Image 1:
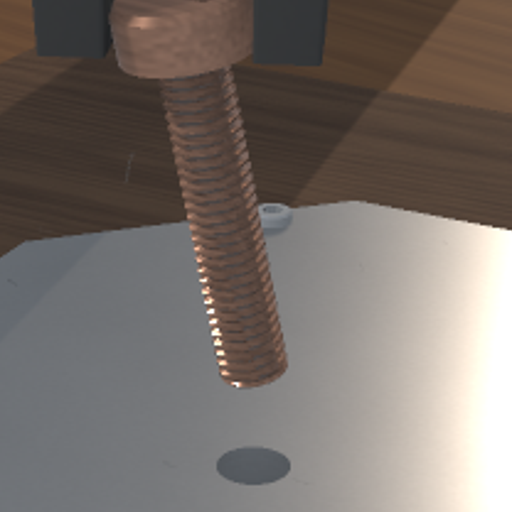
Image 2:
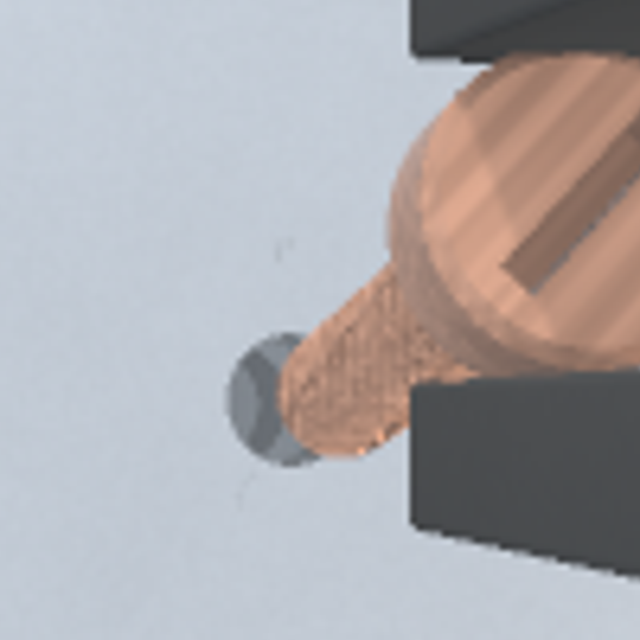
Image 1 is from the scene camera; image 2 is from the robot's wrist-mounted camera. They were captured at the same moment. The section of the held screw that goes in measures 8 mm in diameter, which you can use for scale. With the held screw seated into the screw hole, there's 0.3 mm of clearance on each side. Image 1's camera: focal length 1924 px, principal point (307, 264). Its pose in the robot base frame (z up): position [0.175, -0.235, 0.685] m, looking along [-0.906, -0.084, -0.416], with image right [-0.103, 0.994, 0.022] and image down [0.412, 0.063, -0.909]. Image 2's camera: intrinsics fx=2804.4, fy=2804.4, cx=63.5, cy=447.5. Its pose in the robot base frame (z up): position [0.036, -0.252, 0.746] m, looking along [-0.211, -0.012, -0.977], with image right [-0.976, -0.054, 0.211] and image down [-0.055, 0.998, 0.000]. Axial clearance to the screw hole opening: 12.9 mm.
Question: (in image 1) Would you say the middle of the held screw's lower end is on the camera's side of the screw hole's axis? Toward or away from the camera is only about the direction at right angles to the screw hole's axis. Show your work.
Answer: Image 1: tip at (254, 370), screw hole at (253, 465)
Image 2: tip at (337, 397), screw hole at (291, 400)
Let g be the gap along the axis, d the offset away from image 1's camera, and s the offset to the right in image 1
s ≈ 0.0 mm
In image 1 it looks 10.6 mm out along the axis: 0.86 g + 0.51 d = 10.6
In image 2 it looks 2.8 mm out along the axis: 0.29 g + 0.96 d + 0.01 s = 2.8
Solving: g = 12.9 mm, d = -1.0 mm
Final answer: Yes
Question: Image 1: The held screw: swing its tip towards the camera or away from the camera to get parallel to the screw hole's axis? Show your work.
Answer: If it were straight, the held screw would be seen about 62° from end-on
It's seen about 60° from end-on
Its tail end leans 62 - 60 = 2° towards the camera, so its tip points away from the camera
Final answer: Towards
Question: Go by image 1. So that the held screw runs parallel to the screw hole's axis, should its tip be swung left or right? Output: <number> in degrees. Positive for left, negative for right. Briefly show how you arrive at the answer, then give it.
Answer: Tip at (254, 370)
30 mm back along its center line: (206, 129)
If it were straight, that would be at (257, 121)
The difference has a component of 50.8 px left
At about 9.47 px/mm, that's 50.8 / 9.47 = 5.4 mm
Its tail end leans asin(5.4 / 30) = 10° that way, so its tip points right
Final answer: 10
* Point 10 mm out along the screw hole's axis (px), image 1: (254, 389)
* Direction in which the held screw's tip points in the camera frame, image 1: [0.16, 0.88, 0.45]
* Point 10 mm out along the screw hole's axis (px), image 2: (338, 397)
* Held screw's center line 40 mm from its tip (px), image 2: (549, 231)
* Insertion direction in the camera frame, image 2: [-0.21, 0.00, 0.98]
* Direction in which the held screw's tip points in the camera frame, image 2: [-0.15, 0.18, 0.97]
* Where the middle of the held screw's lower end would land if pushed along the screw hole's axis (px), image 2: (276, 400)
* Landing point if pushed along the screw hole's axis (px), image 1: (253, 469)
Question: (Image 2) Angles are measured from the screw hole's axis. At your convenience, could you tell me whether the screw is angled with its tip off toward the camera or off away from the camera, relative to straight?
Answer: Away
